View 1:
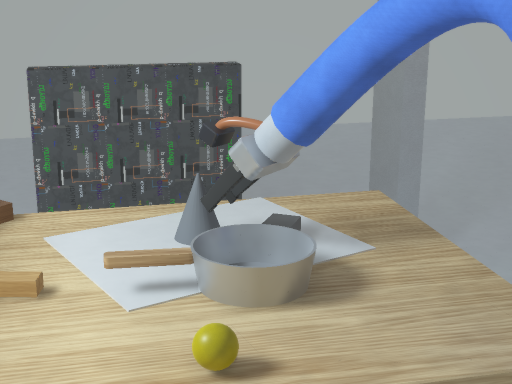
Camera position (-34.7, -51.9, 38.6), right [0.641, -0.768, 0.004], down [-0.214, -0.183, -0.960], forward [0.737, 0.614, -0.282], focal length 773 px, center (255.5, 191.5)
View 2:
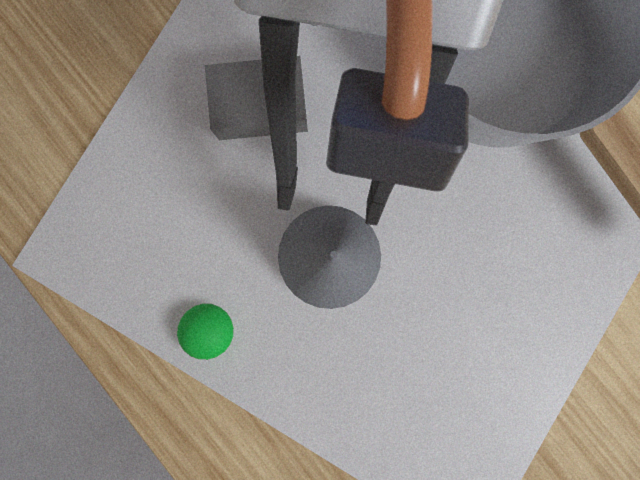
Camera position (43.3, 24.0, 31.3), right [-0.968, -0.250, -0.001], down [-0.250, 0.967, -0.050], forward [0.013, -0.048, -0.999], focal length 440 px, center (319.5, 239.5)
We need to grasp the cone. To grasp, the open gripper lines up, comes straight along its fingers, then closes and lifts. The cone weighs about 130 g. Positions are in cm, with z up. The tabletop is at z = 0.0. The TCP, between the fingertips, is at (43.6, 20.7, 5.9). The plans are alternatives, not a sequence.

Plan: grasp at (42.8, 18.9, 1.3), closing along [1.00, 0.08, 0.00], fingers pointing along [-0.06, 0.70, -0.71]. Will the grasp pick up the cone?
No

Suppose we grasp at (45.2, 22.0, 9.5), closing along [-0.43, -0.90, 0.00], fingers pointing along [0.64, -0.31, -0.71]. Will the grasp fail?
Yes
